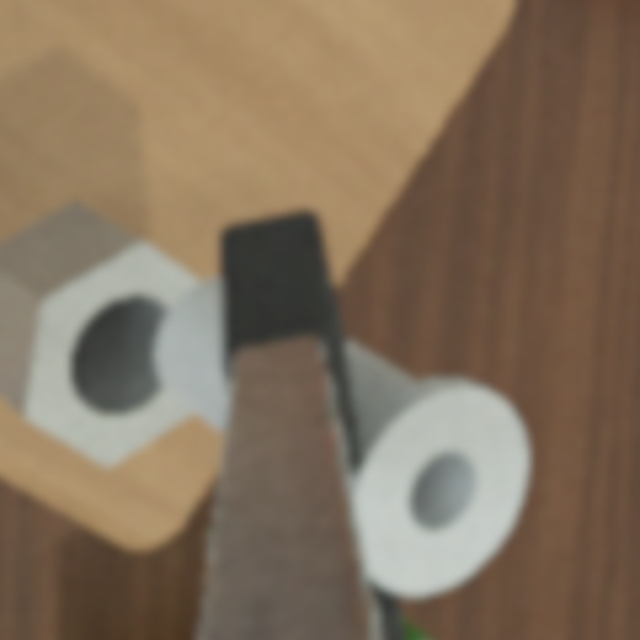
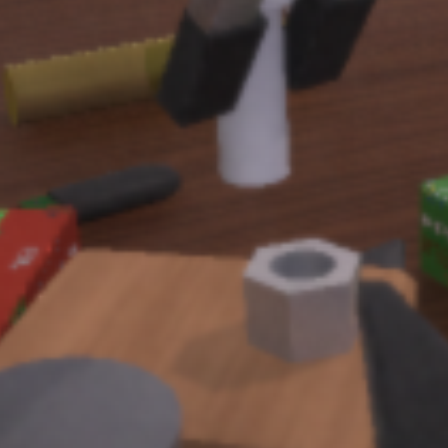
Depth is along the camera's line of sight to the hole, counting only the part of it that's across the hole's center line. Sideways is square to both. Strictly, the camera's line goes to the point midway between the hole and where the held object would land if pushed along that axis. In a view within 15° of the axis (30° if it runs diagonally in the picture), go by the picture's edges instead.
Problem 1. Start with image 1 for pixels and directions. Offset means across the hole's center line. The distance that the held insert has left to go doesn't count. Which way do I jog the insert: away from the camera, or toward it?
away

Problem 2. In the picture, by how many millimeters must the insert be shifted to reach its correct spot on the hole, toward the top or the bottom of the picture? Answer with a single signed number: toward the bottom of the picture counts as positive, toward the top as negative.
+5 mm
